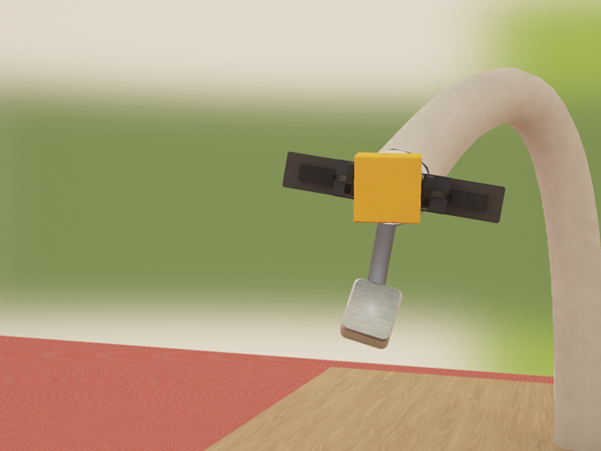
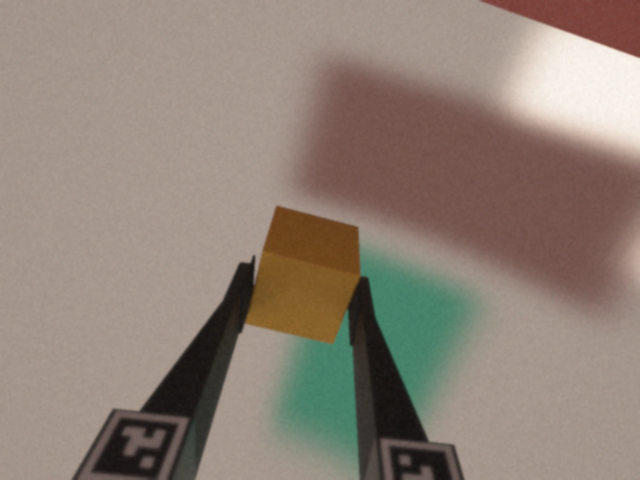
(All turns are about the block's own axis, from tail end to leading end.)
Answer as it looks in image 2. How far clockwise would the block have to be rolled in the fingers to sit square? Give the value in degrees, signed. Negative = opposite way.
-8
